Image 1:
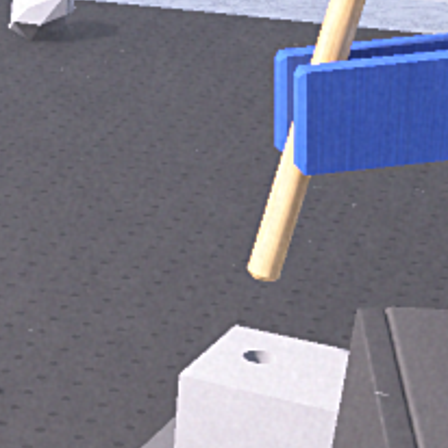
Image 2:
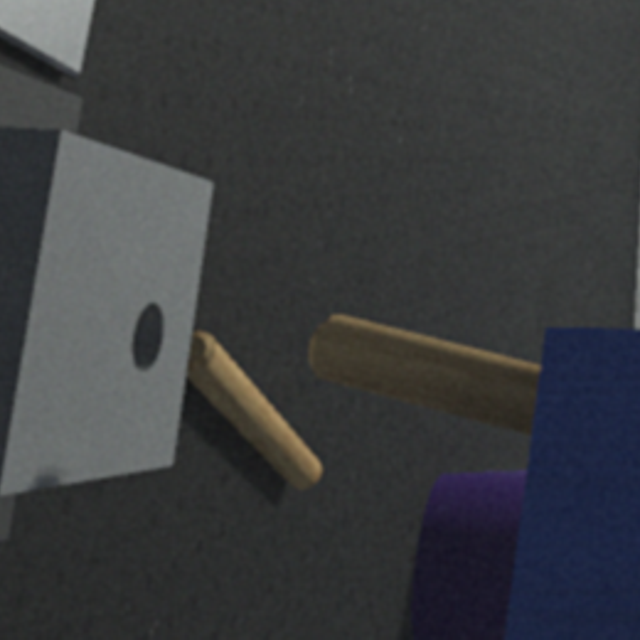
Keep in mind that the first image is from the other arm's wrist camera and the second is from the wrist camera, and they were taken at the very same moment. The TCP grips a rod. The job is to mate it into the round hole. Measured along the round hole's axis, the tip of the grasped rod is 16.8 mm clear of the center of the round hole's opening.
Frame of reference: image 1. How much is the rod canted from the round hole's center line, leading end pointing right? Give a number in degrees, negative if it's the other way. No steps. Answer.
-11.8

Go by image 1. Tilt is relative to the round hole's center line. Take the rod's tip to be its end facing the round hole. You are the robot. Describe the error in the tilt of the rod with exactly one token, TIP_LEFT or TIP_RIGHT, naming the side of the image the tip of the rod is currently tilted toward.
TIP_LEFT

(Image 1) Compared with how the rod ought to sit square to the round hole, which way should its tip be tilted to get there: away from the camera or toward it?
Away from the camera

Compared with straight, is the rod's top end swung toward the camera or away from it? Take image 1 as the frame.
The top end is swung away from the camera.

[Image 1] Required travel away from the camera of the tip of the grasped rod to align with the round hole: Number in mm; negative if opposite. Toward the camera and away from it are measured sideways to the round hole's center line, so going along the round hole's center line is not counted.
0.3

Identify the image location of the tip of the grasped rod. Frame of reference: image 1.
[262, 277]

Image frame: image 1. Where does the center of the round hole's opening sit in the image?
[259, 356]

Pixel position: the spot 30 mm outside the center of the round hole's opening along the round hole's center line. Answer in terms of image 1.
[271, 213]

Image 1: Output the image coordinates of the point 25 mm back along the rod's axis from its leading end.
[299, 155]

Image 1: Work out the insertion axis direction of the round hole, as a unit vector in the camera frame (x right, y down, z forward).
[-0.02, 0.94, 0.35]

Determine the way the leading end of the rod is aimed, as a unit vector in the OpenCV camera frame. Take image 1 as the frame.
[-0.24, 0.93, 0.28]

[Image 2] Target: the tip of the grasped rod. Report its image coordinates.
[320, 343]

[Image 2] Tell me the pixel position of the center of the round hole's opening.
[148, 337]

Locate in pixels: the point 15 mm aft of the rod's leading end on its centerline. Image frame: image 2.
[461, 381]

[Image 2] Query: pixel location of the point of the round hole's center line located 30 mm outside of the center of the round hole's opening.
[452, 359]

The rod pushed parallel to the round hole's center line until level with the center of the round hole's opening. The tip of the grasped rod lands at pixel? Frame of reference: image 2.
[152, 331]

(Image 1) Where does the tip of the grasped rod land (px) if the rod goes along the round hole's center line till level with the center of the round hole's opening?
[255, 356]
